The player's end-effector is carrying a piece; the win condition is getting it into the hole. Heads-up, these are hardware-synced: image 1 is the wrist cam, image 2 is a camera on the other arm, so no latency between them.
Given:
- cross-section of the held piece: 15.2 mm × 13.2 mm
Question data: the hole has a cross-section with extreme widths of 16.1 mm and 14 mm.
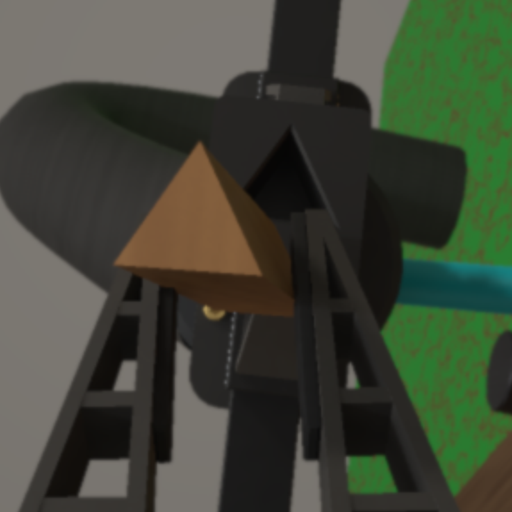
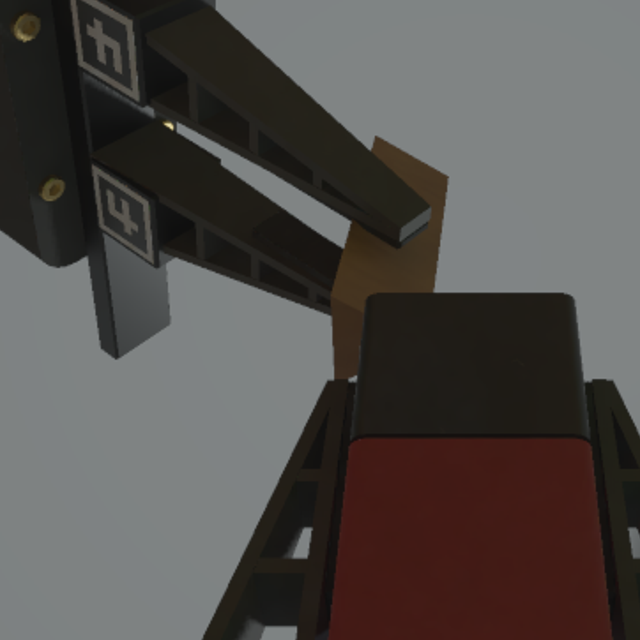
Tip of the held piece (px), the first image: (269, 284)
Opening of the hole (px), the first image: (285, 188)
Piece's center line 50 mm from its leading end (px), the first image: (196, 230)
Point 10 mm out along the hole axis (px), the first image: (286, 179)
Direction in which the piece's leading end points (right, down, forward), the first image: [0.18, 0.26, 0.95]
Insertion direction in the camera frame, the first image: [0.02, 0.20, 0.98]
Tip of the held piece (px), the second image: (364, 342)
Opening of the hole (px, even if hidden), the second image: (470, 359)
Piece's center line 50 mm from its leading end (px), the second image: (398, 180)
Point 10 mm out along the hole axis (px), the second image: (470, 309)
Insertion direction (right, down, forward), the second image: [0.00, 0.65, -0.76]
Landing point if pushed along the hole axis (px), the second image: (361, 363)
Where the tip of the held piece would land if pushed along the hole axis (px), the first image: (269, 285)
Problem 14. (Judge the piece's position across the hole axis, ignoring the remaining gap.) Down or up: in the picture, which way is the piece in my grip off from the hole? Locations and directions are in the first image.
down
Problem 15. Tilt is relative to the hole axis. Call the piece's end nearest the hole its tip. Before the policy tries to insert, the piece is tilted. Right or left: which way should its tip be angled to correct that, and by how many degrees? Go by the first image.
Left, 9.0 degrees
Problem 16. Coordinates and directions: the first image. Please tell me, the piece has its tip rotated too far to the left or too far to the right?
Too far to the right.
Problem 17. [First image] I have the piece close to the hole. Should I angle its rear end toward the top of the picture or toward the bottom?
Bottom
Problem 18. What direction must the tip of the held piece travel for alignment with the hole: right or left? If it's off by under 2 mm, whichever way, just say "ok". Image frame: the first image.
Right
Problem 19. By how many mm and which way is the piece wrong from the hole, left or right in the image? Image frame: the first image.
2 mm left
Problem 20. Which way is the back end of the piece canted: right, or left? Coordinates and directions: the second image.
It's canted right.
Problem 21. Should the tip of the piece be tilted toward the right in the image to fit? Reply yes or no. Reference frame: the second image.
yes
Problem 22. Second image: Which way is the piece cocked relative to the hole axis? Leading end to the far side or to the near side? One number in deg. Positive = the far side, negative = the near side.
-9.1
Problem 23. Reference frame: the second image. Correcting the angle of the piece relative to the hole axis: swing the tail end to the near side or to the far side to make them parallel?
Near side
